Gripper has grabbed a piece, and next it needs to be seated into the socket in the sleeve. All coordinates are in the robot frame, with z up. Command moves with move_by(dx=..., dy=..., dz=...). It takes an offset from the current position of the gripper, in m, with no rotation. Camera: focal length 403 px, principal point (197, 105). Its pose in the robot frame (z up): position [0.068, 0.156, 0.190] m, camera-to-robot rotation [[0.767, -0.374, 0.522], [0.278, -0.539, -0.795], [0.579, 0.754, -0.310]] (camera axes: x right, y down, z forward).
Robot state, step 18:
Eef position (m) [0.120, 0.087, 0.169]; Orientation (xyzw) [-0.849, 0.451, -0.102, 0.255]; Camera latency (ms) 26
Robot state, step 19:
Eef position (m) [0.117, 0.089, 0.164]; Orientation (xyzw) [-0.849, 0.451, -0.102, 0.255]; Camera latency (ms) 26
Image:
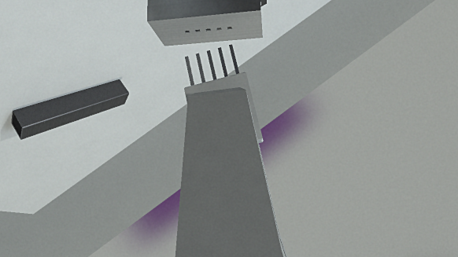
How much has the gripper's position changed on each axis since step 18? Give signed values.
[-0.003, 0.002, -0.005]
